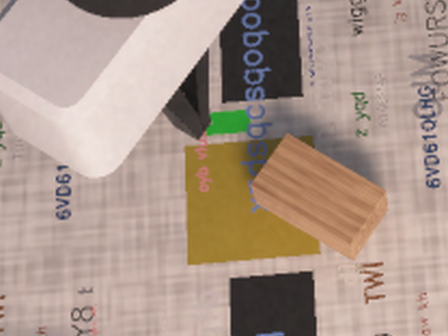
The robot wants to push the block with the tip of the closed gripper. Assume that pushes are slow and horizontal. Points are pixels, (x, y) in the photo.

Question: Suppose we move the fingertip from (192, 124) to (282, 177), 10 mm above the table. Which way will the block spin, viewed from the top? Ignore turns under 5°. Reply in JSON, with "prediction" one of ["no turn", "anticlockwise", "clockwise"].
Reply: {"prediction": "no turn"}
